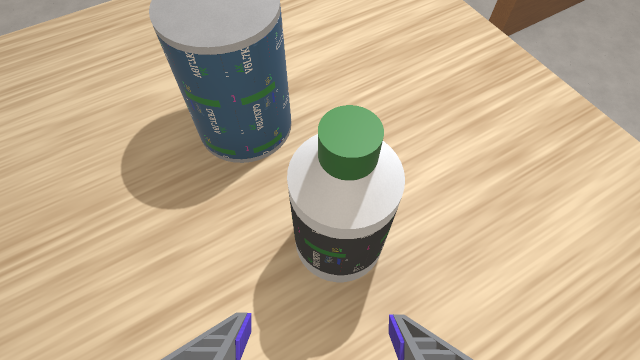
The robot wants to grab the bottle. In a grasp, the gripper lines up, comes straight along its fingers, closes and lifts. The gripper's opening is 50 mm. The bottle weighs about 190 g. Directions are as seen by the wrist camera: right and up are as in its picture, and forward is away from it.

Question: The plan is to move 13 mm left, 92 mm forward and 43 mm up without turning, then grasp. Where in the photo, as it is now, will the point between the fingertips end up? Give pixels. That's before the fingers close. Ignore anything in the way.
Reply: (298, 195)

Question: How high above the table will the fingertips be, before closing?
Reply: 44 mm

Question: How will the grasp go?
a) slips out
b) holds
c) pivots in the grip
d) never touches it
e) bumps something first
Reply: e
